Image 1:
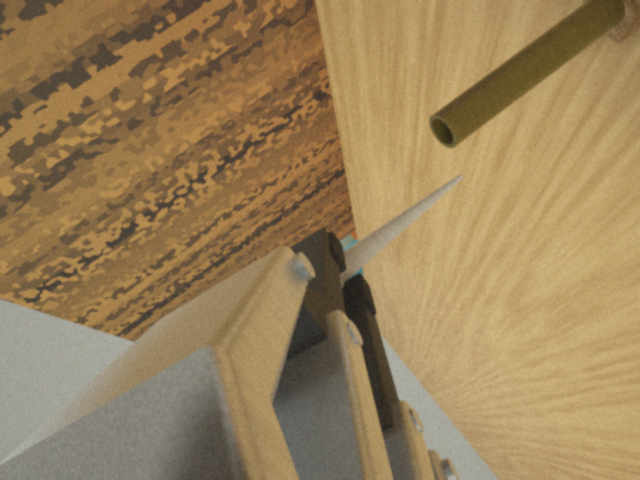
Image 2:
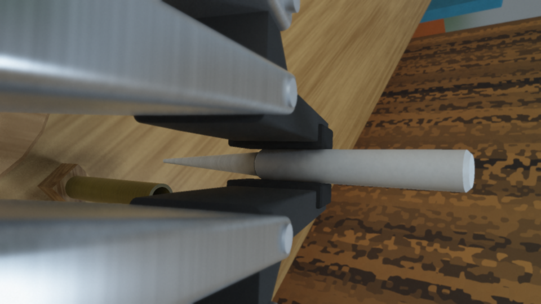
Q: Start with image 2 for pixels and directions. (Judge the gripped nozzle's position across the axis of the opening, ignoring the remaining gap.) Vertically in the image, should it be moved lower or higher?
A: Lower
